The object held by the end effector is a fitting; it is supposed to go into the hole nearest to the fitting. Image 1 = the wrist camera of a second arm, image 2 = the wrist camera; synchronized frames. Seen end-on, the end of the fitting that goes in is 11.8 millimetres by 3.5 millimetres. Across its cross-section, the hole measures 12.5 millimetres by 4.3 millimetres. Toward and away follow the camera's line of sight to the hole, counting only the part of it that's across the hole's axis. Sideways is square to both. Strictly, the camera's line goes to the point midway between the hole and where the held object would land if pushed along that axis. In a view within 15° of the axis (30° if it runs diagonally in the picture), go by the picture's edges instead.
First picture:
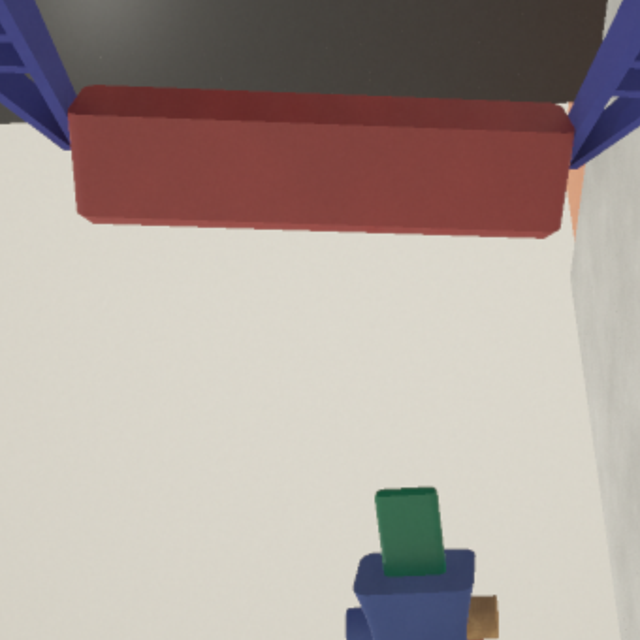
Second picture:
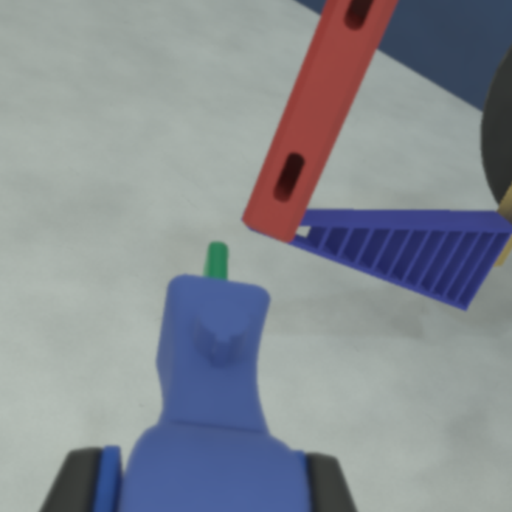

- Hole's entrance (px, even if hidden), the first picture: [449, 223]
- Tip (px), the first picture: [405, 491]
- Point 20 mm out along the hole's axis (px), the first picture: [439, 333]
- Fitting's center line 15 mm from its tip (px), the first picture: [414, 565]
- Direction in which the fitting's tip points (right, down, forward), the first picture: [-0.12, -0.97, -0.22]
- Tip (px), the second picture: [214, 266]
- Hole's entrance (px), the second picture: [288, 178]
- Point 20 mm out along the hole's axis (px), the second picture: [273, 211]
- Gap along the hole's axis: 57.4 mm
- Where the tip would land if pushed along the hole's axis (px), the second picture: [273, 158]
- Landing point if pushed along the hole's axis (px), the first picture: [428, 209]

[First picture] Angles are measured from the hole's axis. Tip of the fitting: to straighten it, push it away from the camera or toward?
Toward

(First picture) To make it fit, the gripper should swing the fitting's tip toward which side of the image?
Right

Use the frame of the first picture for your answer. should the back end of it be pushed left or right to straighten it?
left

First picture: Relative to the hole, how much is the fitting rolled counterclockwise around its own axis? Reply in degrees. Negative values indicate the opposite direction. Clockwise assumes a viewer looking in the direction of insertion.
8

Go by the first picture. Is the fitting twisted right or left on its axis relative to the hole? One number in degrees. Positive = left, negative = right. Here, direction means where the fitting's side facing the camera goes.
8

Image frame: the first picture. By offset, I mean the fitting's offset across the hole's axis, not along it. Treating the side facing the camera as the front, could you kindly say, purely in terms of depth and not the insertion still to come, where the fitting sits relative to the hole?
Behind it

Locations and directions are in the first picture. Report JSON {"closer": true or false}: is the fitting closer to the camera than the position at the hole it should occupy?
{"closer": false}

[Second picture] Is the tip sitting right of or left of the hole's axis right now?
Left

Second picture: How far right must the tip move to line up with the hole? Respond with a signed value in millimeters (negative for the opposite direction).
5.1
